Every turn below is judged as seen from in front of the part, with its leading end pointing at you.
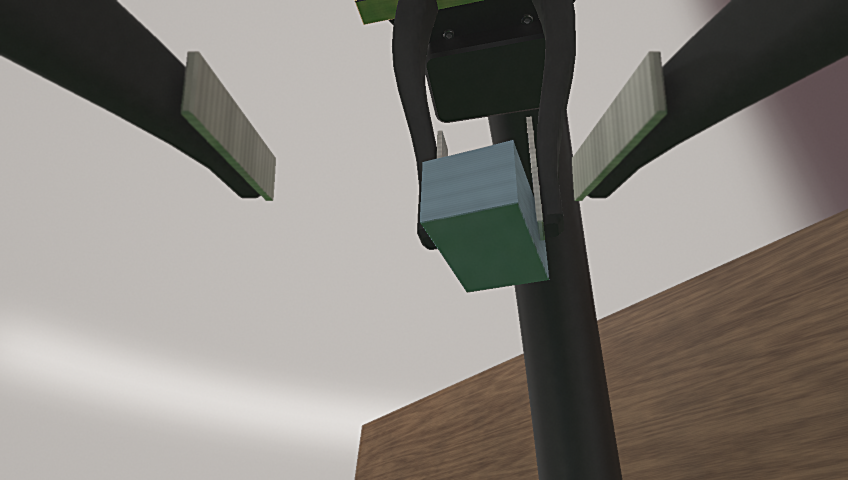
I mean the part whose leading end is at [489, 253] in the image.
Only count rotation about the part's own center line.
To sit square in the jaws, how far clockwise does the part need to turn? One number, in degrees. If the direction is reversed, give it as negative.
8
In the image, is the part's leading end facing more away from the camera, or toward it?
Toward
